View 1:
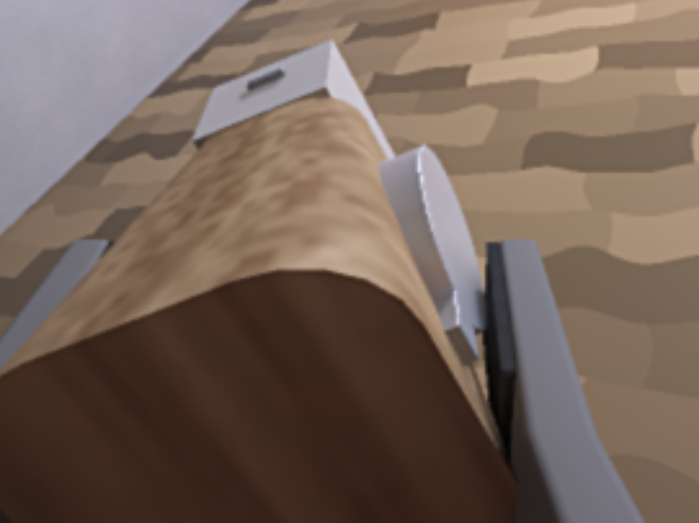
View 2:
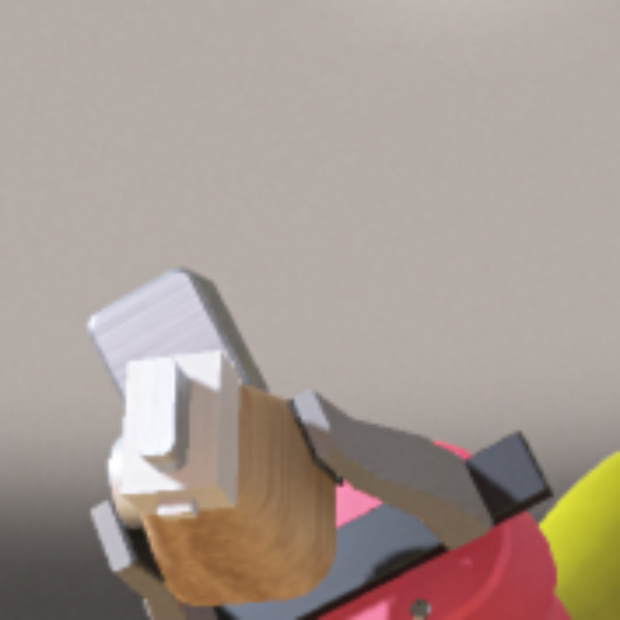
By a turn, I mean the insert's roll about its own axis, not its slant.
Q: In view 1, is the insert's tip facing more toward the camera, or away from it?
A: away

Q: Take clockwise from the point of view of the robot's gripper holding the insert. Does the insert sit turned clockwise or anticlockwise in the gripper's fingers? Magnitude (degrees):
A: anticlockwise, 22.6 deg

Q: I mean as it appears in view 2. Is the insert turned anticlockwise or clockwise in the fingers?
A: clockwise

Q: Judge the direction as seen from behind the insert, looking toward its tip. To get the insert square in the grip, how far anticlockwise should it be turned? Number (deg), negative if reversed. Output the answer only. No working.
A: -22.6
